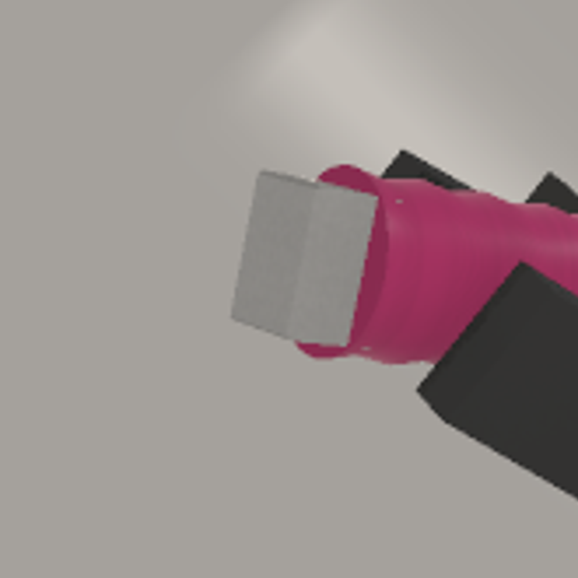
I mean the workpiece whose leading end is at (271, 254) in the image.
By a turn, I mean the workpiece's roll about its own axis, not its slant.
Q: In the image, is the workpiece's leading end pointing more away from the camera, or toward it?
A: toward
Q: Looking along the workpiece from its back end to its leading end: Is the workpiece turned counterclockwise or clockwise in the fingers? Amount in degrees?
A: 22° clockwise
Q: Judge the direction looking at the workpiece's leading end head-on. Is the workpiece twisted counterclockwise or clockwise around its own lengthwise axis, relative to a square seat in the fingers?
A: counterclockwise
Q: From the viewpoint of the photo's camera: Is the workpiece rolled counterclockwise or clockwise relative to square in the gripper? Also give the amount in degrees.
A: 22° counterclockwise
